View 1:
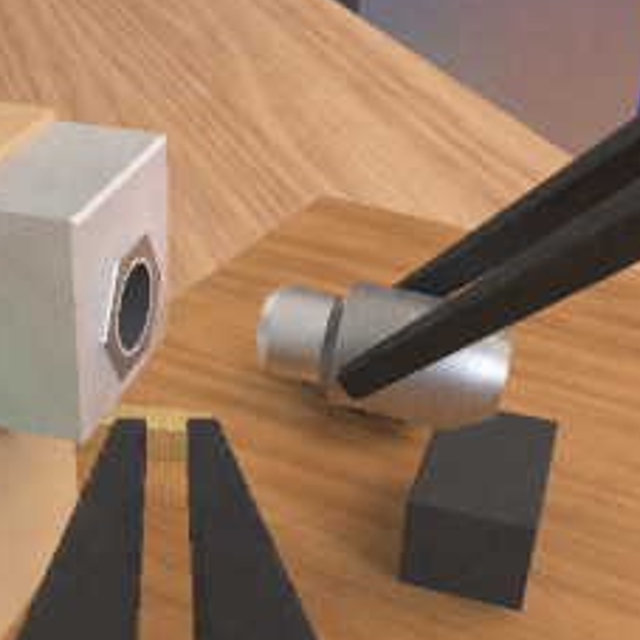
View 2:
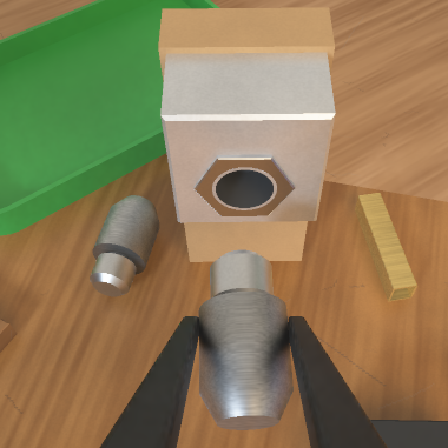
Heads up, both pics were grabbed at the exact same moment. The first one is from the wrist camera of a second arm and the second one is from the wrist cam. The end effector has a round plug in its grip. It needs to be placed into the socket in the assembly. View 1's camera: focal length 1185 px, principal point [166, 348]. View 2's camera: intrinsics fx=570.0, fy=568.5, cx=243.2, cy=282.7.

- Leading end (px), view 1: [264, 324]
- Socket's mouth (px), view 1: [134, 306]
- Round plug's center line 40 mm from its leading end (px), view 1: [495, 375]
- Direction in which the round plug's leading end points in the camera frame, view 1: [-0.95, -0.22, 0.24]
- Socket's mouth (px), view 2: [244, 189]
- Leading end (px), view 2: [240, 260]
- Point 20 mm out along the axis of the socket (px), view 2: [245, 248]
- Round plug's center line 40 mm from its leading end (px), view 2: [247, 416]
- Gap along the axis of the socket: 0.0250 m
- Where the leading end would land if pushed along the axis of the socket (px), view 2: [239, 186]
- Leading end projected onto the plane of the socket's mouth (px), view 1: [131, 302]
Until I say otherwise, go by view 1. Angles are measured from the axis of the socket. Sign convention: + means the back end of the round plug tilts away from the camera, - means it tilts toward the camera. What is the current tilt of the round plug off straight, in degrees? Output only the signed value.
+4
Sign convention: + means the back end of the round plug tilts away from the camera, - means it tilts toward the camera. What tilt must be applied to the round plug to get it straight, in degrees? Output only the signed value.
-4
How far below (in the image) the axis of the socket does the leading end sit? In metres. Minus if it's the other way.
-0.0007
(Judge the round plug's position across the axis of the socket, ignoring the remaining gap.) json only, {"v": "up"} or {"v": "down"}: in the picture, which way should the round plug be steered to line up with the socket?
{"v": "down"}
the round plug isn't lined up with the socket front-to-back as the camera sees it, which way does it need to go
back, away from the camera
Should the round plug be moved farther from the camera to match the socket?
Yes
